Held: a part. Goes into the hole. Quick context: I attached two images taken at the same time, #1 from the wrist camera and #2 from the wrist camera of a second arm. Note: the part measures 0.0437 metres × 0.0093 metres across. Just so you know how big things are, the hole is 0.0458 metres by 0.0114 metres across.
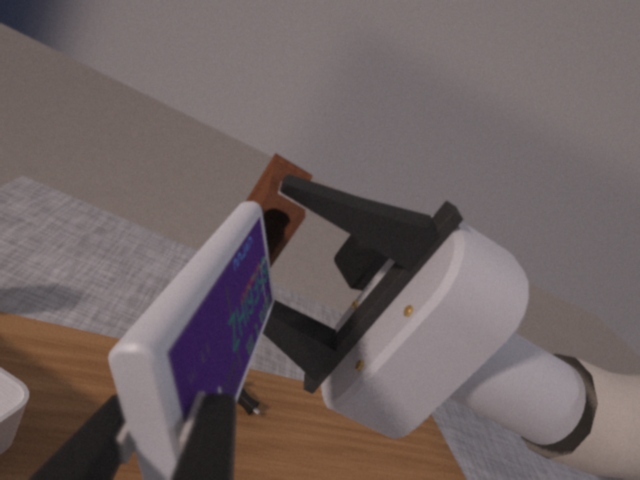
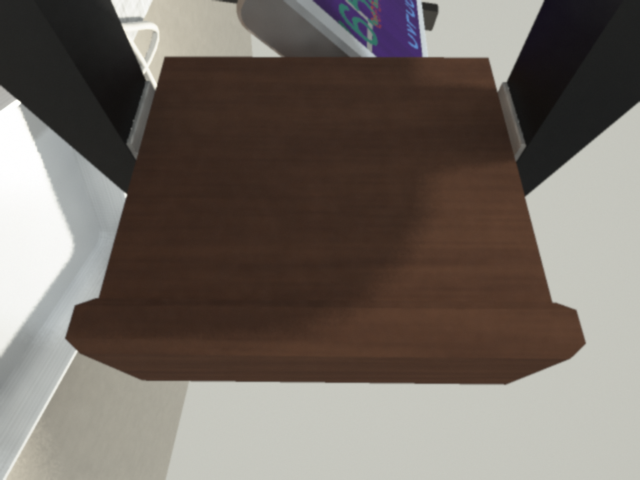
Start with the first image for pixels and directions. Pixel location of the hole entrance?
(253, 256)
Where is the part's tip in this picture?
(257, 255)
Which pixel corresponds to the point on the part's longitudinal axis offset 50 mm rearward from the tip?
(221, 319)
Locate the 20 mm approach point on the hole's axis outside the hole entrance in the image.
(246, 284)
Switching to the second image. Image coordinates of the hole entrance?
(325, 97)
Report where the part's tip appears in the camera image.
(346, 80)
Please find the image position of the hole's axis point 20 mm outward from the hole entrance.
(326, 24)
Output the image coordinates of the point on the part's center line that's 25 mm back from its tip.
(351, 13)
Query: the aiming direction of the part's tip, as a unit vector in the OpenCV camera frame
[-0.09, 0.80, -0.59]
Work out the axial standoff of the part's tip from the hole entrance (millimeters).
4.3 mm
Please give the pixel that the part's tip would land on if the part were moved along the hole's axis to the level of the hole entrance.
(346, 97)
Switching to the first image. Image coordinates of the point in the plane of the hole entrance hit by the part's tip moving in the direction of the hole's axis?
(258, 249)
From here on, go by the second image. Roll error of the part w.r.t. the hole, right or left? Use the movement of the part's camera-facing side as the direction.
right
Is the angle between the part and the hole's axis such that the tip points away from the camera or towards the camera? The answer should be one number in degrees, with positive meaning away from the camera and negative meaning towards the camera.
-8.5
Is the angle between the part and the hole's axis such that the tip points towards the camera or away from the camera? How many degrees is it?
towards, 8.5°
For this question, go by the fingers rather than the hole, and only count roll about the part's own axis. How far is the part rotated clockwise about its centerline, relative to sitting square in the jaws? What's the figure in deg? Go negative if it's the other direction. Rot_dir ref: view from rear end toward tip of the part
-5.7
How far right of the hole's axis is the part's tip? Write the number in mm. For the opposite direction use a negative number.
3.7
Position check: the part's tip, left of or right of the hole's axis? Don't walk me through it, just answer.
right
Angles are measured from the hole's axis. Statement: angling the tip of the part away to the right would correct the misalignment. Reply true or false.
true
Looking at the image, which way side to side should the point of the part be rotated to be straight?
Right
